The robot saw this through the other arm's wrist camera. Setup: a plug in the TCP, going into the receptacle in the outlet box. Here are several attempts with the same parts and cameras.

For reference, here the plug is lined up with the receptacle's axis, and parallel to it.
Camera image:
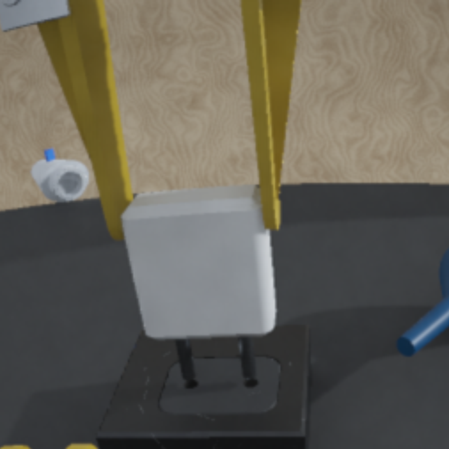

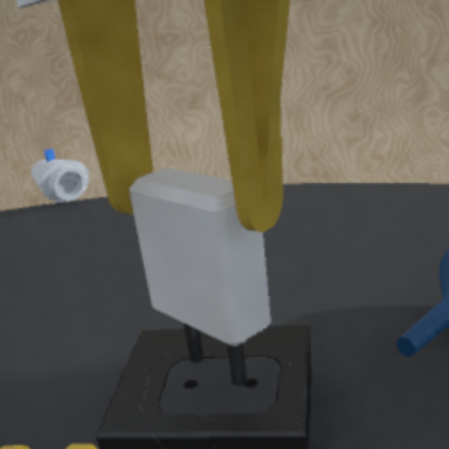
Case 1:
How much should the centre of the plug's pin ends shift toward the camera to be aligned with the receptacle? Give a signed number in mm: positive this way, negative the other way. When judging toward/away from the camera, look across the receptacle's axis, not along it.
-4.2
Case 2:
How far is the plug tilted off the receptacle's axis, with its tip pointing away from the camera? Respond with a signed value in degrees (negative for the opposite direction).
0.0
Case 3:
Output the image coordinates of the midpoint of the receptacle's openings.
(220, 383)
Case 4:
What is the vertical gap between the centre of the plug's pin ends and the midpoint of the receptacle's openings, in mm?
7.8

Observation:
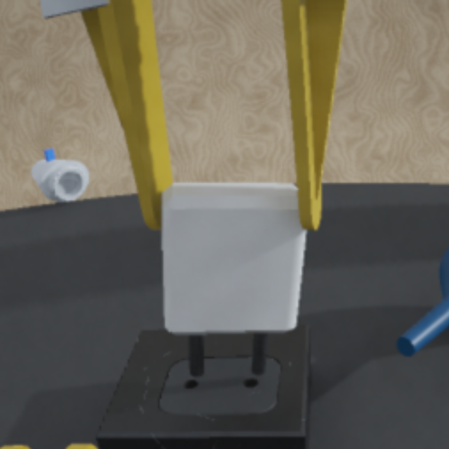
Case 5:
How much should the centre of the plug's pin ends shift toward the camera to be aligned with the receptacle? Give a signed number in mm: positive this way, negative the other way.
-0.4
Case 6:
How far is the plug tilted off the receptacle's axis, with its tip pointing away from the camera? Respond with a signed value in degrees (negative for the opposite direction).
1.5
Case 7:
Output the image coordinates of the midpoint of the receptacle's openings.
(220, 383)
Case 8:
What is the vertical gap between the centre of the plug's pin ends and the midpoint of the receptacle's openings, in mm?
3.8

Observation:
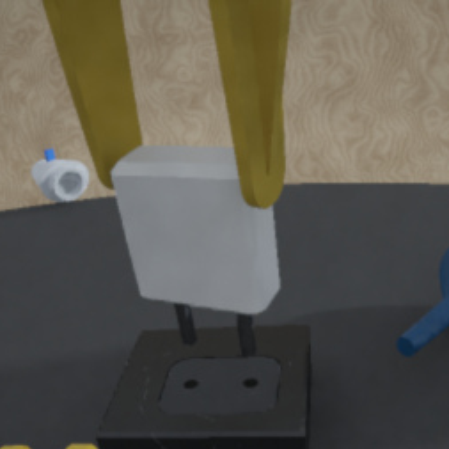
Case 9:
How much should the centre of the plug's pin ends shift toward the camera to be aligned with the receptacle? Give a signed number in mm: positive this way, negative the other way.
-5.6
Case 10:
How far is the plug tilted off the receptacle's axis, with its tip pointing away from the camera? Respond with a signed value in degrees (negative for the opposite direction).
5.0
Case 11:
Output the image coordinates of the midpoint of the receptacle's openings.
(220, 383)
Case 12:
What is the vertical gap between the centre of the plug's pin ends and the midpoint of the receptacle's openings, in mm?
16.9

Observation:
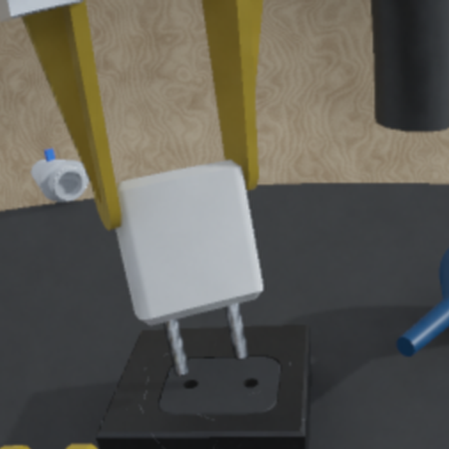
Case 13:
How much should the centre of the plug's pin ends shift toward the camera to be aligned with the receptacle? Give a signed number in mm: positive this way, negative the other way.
-1.0
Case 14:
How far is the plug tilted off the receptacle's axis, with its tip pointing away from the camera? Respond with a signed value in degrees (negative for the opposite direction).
-17.6
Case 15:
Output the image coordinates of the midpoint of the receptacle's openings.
(220, 383)
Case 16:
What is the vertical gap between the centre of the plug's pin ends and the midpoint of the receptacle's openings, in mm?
7.8

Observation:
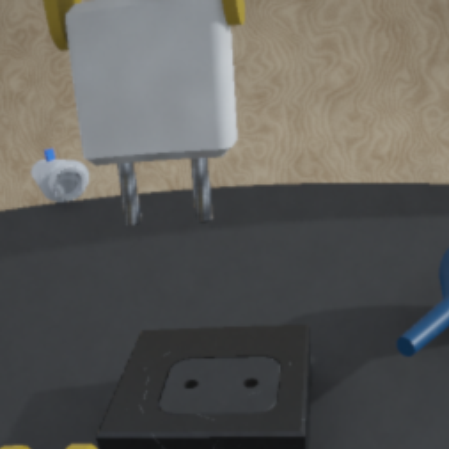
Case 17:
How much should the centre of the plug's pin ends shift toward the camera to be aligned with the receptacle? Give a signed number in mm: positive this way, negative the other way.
-2.0
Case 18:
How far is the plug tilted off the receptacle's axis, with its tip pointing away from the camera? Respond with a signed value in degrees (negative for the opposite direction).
-2.1
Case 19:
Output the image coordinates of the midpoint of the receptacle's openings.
(220, 383)
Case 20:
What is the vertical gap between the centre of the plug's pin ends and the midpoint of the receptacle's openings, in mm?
56.0

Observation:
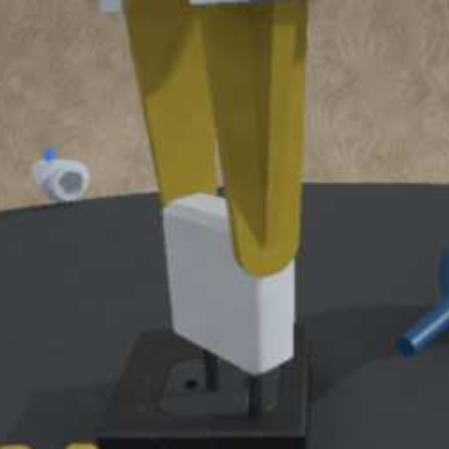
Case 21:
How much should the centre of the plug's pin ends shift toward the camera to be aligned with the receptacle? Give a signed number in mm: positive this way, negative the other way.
-10.1
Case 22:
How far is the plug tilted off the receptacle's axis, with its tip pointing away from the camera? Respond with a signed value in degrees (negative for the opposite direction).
-3.2
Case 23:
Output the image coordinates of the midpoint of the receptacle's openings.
(220, 383)
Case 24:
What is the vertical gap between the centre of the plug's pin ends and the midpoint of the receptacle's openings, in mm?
0.5

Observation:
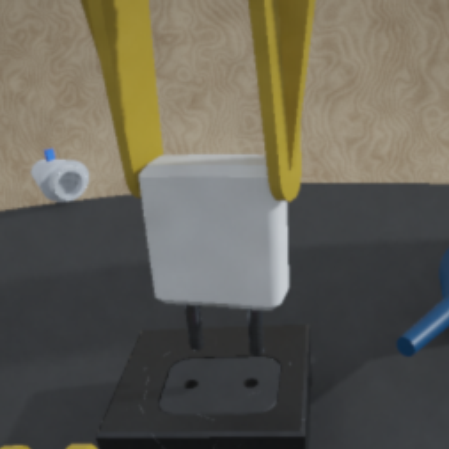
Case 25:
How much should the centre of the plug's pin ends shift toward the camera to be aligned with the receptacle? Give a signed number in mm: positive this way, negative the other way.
2.0
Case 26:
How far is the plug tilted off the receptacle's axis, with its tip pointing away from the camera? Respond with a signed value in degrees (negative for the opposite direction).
-1.3
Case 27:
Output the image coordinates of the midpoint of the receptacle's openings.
(220, 383)
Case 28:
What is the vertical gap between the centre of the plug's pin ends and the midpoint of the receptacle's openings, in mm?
10.7
